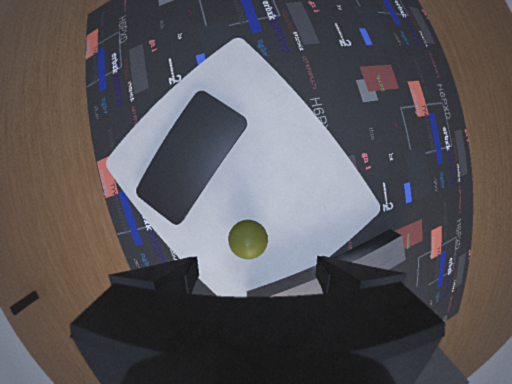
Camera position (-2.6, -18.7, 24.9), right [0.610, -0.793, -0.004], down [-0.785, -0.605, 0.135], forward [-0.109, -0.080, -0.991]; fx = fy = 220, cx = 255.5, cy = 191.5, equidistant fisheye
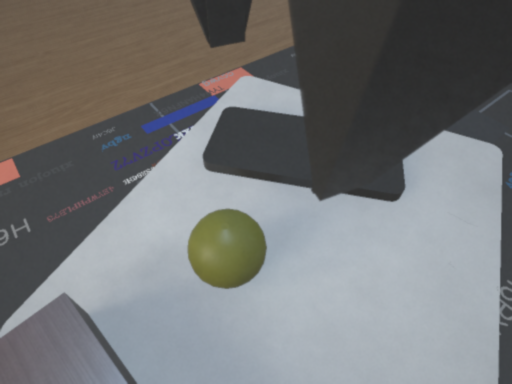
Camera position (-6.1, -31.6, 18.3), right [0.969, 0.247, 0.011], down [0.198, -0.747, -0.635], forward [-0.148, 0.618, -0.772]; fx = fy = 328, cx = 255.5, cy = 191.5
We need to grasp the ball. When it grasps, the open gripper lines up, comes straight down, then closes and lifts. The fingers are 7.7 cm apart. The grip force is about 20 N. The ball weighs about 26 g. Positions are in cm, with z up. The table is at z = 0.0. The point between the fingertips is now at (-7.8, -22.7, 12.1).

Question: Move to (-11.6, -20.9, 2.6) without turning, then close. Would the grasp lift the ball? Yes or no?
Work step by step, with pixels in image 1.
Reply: Open fingertips: (188, 241) and (257, 242)
Their height above the table: 2.6 cm
Way in: a finger hits the ball at (258, 246).
Answer: No

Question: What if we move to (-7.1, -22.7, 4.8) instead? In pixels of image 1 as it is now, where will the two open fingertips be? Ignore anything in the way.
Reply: (221, 226) and (301, 226)

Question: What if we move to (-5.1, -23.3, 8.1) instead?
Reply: (235, 224) and (330, 222)

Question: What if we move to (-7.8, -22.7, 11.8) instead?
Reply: (199, 263) and (314, 263)

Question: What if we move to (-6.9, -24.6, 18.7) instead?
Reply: (212, 347) and (390, 330)
